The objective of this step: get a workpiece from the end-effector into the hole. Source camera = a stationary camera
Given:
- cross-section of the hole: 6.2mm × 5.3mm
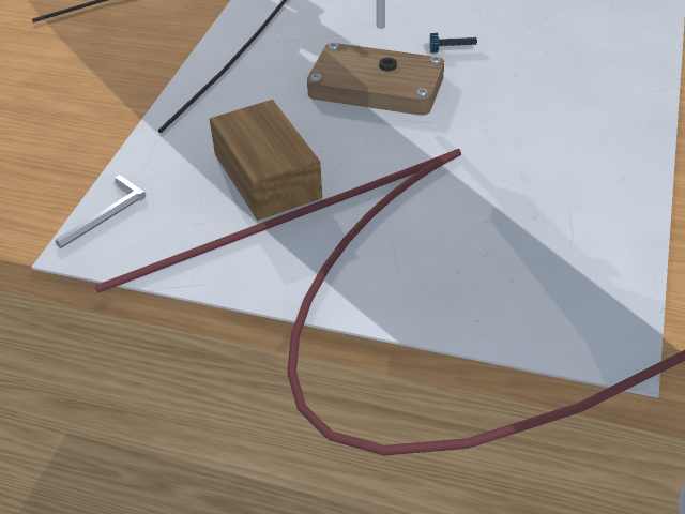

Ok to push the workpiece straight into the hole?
Not yet. Shift the workpiece 4.2 mm right and 0.6 mm closer to the camera. Then guide it straight in.
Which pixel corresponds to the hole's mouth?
(387, 62)
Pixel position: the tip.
(380, 26)
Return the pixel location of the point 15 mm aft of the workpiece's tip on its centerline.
(380, 3)
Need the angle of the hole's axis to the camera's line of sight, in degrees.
57°
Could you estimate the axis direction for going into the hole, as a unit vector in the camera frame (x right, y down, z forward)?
[0.03, 0.71, 0.70]
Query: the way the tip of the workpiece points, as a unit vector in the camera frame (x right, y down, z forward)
[0.03, 0.71, 0.70]
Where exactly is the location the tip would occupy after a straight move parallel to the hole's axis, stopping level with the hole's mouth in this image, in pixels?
(380, 61)
